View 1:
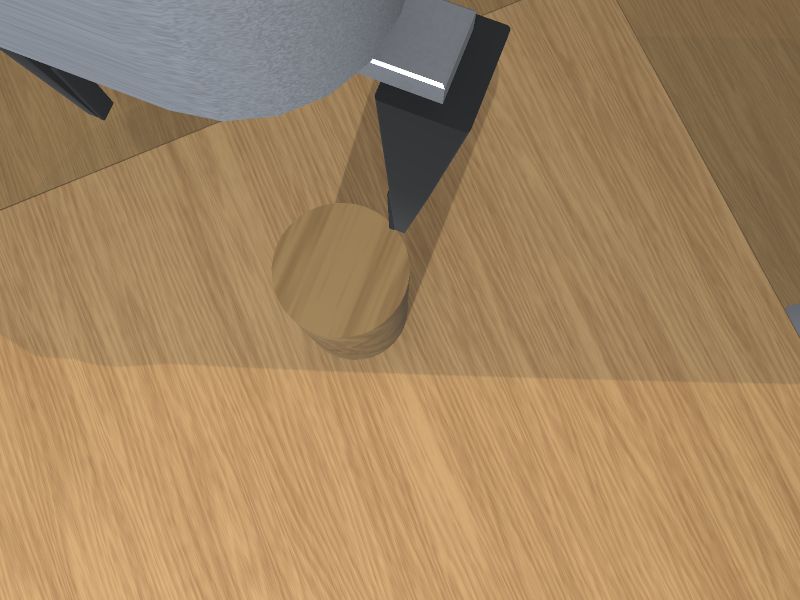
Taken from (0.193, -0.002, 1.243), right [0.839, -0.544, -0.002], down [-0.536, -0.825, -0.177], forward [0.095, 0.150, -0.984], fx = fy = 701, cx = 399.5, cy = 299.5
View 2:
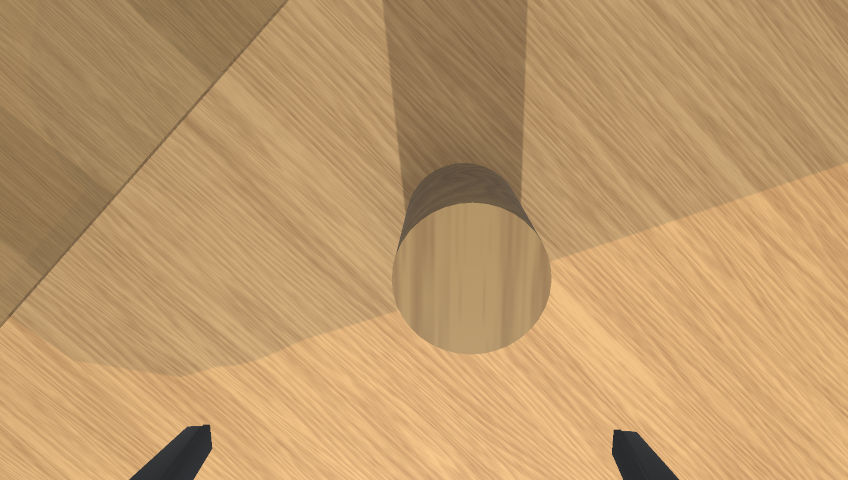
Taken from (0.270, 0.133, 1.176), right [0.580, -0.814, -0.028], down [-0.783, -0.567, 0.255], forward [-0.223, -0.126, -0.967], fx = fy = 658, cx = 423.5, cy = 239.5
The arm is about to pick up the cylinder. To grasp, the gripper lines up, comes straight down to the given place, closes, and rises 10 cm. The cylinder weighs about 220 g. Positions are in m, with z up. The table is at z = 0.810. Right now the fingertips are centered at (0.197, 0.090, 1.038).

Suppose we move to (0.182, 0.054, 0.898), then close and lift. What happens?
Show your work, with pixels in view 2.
Open fingertips: (365, 334) and (574, 336)
Their height above the table: 0.088 m
Way in: clear.
The fingers overlap it by 0.023 m from their tips.
They meet a corner or a slope.
That's too steep for friction to hold.
Answer: It slips out as the fingers close.

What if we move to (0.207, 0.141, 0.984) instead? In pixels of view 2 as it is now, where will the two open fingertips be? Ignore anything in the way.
(144, 226) and (456, 227)
